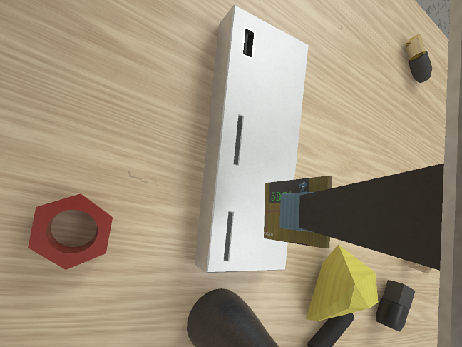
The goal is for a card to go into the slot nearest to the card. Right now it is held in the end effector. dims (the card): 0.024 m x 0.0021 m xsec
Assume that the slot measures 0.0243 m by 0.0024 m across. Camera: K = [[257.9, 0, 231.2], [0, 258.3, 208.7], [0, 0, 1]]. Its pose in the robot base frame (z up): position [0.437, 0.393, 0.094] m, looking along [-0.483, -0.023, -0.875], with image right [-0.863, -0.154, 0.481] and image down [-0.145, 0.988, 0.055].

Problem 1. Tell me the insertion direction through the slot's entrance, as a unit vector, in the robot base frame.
[0.00, 0.00, -1.00]
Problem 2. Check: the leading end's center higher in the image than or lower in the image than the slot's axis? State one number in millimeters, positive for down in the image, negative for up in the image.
-15.2
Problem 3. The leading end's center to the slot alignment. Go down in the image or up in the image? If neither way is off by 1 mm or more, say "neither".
down
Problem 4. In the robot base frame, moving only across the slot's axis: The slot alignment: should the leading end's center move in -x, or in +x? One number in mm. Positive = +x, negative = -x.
4.5
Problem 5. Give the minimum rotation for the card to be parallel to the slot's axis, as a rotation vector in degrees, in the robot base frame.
[-3, 4, 0]
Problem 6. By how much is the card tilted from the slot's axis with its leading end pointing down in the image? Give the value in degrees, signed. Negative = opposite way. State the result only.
3
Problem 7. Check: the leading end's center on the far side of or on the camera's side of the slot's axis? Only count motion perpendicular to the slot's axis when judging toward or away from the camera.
far side
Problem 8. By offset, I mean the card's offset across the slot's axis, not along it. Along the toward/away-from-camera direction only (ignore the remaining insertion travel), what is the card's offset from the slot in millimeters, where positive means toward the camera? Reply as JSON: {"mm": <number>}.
{"mm": -3.8}
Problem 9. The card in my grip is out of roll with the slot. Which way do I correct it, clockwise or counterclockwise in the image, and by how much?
Clockwise, by 3°.
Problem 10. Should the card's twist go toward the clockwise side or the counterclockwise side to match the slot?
clockwise
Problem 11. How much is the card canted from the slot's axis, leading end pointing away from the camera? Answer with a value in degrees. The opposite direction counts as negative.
-3
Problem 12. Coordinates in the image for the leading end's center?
(266, 210)
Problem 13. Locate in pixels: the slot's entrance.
(228, 236)
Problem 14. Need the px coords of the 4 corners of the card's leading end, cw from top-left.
(265, 182), (268, 183), (267, 238), (263, 238)
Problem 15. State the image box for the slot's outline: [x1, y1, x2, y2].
[224, 212, 233, 261]
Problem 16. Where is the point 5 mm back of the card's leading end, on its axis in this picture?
(273, 210)
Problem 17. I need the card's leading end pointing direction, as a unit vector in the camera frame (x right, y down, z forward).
[-0.54, -0.01, 0.84]
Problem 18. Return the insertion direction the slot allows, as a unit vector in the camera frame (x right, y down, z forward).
[-0.48, -0.05, 0.88]
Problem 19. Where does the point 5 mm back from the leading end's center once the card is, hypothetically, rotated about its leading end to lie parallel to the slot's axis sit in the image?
(273, 211)
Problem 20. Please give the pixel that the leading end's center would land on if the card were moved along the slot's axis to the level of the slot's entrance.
(241, 208)
